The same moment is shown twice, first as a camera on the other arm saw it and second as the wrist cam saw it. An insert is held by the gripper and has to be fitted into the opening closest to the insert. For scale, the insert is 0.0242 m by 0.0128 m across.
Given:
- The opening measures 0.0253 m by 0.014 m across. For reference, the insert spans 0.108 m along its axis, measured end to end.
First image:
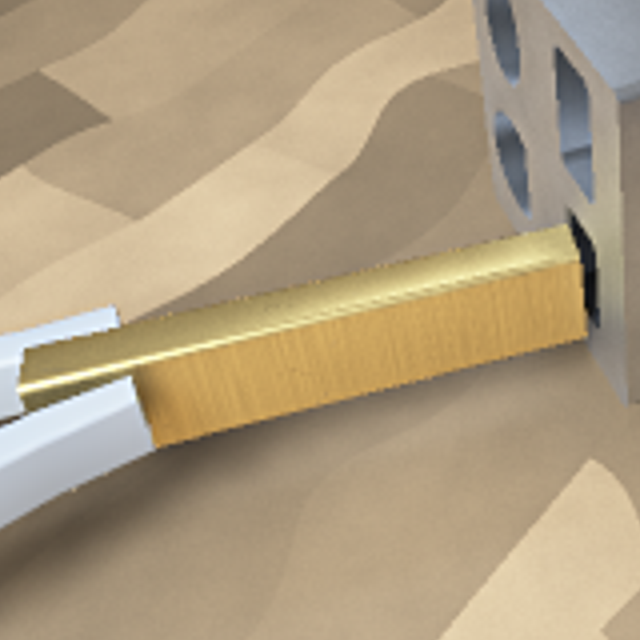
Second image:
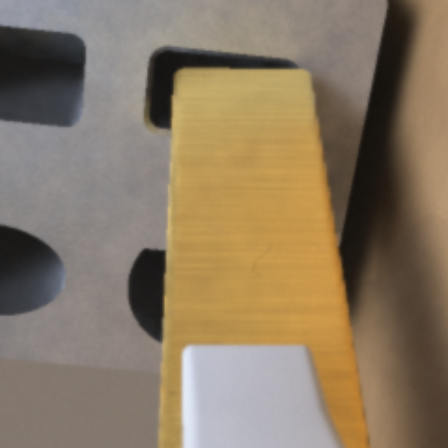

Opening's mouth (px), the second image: (221, 98)
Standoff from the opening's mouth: 1.5 mm
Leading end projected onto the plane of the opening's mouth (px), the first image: (582, 278)
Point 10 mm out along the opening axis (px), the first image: (540, 283)
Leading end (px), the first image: (576, 280)
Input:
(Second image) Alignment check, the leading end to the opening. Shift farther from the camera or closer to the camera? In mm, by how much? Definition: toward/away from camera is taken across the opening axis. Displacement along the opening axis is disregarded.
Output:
1.1 mm closer
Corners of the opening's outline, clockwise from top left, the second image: (155, 50), (298, 66), (285, 143), (147, 128)
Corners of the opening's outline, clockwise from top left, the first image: (566, 205), (594, 247), (598, 327), (571, 286)
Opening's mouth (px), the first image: (582, 267)
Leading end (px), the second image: (241, 103)
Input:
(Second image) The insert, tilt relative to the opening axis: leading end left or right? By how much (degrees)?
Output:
3 degrees right
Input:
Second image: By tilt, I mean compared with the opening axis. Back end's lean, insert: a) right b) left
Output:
b
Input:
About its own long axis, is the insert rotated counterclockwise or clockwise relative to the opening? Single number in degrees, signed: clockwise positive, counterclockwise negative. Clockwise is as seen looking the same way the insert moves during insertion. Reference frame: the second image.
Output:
-6
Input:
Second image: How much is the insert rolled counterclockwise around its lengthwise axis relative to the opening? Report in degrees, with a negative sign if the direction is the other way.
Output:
+6
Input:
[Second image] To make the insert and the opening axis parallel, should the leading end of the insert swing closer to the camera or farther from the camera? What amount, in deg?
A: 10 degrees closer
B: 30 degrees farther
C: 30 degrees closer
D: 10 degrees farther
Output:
D
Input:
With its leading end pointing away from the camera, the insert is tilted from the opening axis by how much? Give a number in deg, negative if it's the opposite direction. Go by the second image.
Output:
-10
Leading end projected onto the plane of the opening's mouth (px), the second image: (241, 100)
